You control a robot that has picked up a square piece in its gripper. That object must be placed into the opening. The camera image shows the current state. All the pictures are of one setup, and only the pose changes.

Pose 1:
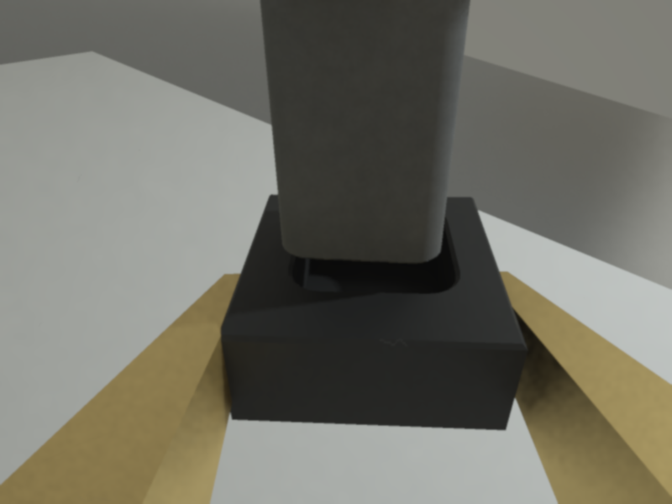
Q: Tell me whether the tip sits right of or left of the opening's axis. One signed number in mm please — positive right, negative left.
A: -2.7
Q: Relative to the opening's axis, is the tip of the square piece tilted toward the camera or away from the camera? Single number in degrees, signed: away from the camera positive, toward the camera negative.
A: 0
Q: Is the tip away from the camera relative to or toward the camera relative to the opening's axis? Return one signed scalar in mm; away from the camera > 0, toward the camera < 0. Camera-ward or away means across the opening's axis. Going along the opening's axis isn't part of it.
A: 0.1
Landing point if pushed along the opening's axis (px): [363, 242]

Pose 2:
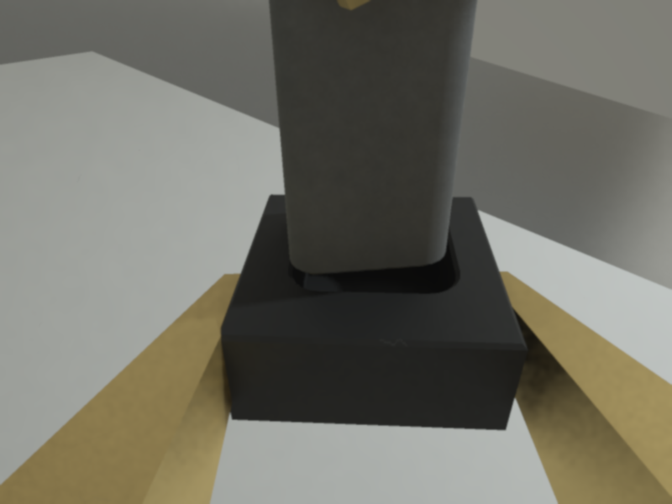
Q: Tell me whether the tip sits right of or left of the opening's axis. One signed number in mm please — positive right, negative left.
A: -3.6
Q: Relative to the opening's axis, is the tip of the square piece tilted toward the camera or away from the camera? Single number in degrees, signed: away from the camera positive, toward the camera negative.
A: 0
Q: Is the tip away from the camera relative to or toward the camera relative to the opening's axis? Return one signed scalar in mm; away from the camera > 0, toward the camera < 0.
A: 0.1
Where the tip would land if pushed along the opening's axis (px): [360, 242]

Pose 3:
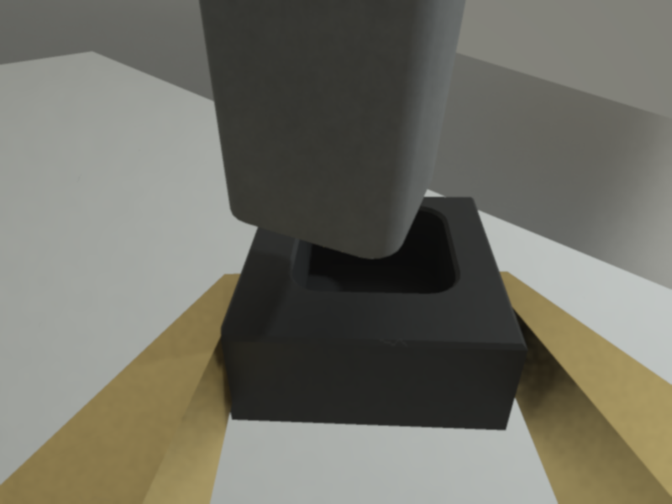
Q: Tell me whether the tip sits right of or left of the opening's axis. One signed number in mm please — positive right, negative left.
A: -9.3
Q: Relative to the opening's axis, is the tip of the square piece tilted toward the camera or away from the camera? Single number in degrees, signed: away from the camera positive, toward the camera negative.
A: 9
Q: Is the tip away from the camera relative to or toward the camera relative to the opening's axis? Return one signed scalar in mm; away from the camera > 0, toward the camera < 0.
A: -11.6
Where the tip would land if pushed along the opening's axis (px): [337, 267]

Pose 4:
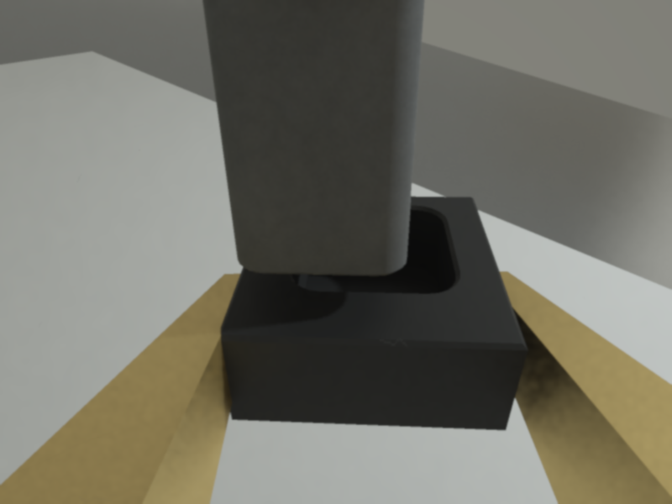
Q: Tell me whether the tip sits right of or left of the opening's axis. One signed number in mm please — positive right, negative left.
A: -12.3
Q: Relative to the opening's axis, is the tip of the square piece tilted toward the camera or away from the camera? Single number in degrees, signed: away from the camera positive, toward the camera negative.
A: -3
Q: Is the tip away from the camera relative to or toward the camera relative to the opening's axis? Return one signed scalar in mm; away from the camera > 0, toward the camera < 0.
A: -8.2
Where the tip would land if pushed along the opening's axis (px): [326, 260]

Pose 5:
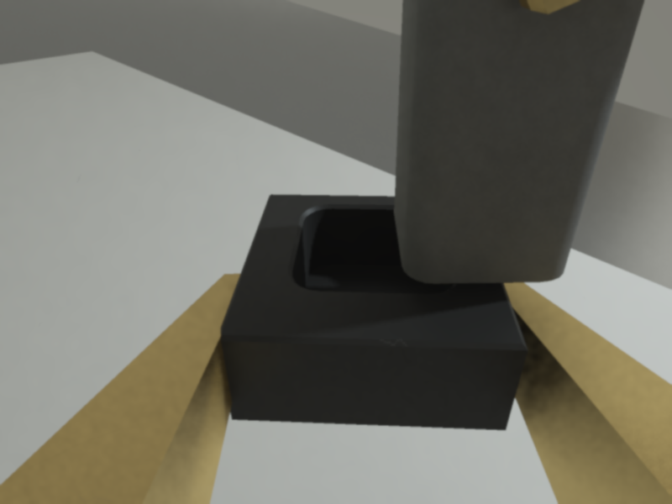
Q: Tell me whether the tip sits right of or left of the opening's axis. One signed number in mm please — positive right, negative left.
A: 25.5
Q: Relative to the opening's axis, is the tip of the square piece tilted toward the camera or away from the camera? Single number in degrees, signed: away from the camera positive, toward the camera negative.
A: 2
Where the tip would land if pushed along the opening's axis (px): [469, 249]

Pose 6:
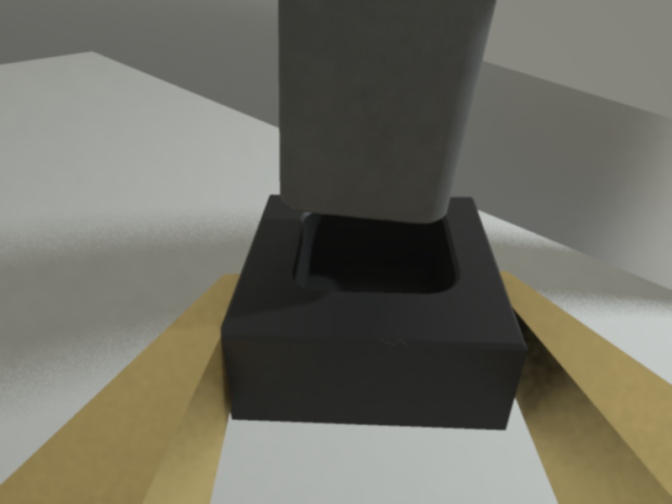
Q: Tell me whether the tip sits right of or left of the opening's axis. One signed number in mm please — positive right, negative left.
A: -2.6
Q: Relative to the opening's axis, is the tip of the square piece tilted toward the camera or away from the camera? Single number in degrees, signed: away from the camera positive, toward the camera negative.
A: 4
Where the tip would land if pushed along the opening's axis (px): [363, 242]
